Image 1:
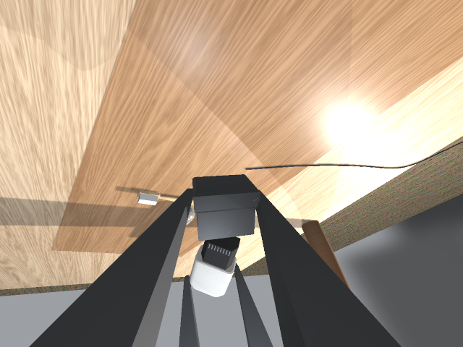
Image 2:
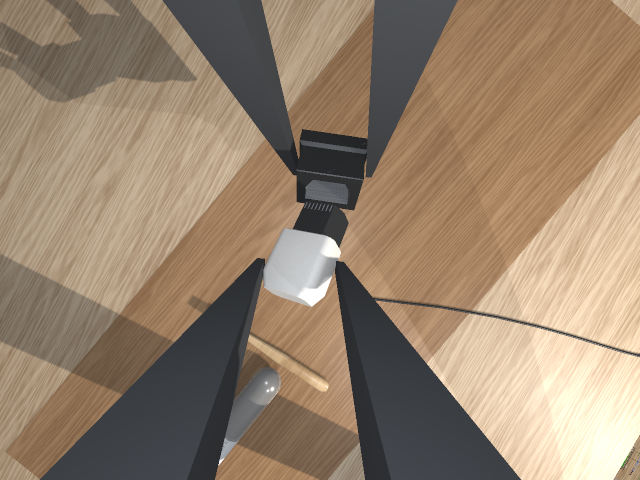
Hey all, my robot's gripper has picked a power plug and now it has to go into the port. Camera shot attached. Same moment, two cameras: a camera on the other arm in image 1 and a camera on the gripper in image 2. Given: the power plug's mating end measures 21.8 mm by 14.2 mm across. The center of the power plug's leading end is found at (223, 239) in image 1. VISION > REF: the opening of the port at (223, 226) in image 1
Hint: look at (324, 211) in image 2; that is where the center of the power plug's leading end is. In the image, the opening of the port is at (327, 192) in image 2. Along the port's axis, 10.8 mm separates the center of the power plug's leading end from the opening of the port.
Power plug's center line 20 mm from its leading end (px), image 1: (215, 261)
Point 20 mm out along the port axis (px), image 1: (223, 253)
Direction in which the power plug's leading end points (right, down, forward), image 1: [0.27, -0.88, -0.38]
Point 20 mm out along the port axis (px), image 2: (322, 225)
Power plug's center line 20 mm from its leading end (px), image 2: (309, 247)
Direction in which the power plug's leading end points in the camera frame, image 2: [0.36, -0.85, 0.37]
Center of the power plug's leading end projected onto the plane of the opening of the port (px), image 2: (327, 194)
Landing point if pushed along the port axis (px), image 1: (223, 224)
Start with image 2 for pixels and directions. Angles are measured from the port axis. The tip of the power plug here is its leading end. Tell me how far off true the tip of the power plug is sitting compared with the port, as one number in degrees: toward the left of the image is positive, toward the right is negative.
-14°
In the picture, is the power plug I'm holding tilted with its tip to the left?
No
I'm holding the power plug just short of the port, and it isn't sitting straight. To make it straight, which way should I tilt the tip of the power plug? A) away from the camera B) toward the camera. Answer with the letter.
A
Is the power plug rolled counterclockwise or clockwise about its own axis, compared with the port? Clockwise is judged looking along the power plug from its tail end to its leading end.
Counterclockwise
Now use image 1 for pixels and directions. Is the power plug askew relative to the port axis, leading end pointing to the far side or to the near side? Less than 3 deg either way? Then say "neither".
Near side
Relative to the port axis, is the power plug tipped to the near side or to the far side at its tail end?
Far side
